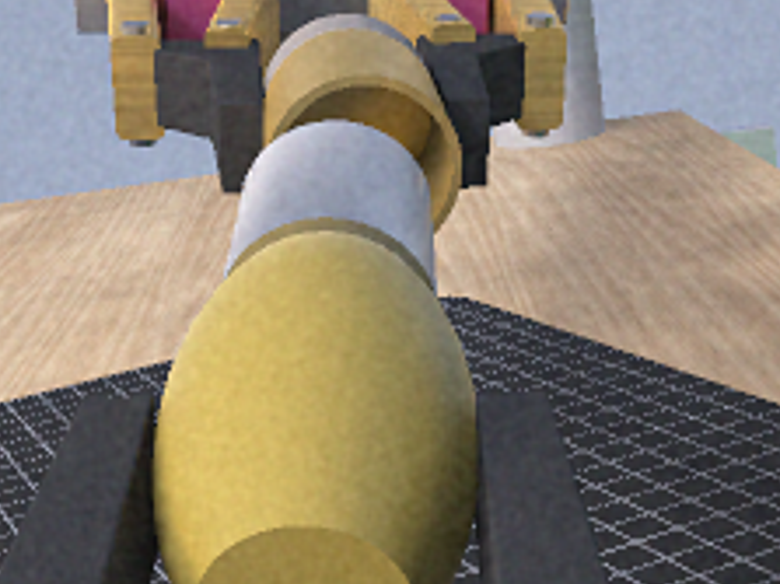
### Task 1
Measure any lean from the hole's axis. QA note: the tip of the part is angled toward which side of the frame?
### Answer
Right
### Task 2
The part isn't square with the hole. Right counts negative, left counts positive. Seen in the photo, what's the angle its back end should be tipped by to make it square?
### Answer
-6°
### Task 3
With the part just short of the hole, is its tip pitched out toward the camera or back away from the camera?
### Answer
Out toward the camera
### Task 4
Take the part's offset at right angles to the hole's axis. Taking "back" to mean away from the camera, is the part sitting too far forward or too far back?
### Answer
too far forward
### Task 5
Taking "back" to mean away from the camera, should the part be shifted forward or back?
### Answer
back
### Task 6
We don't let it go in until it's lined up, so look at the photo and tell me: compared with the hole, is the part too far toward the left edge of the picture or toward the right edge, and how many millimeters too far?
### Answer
Toward the left edge, 4 mm
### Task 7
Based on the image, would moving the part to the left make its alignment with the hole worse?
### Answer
Yes
